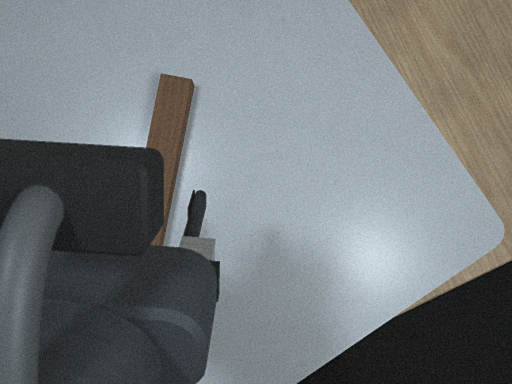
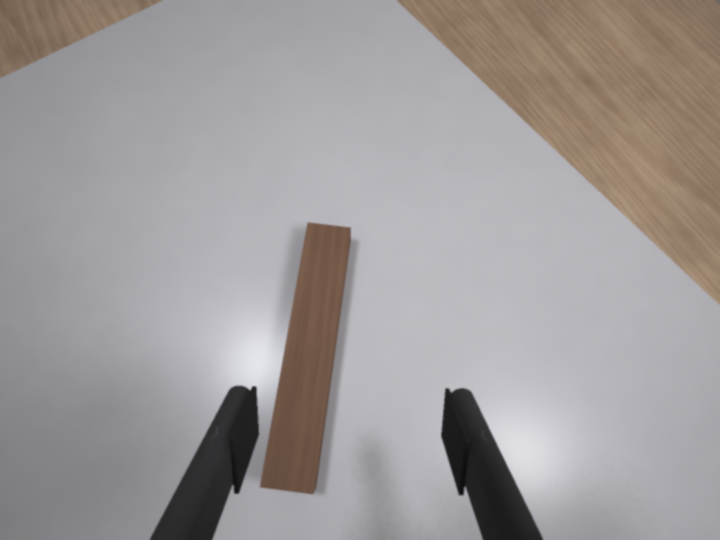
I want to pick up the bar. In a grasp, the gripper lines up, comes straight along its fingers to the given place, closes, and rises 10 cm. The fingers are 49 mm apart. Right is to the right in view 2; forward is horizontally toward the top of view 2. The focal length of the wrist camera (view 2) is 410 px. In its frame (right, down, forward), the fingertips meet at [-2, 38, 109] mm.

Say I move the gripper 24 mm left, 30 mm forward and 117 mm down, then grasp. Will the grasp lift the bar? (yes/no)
yes

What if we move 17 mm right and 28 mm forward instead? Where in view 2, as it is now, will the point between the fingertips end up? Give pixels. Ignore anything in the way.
[410, 309]

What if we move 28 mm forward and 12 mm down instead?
[351, 317]

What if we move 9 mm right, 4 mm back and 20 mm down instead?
[381, 424]

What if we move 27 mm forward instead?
[351, 312]
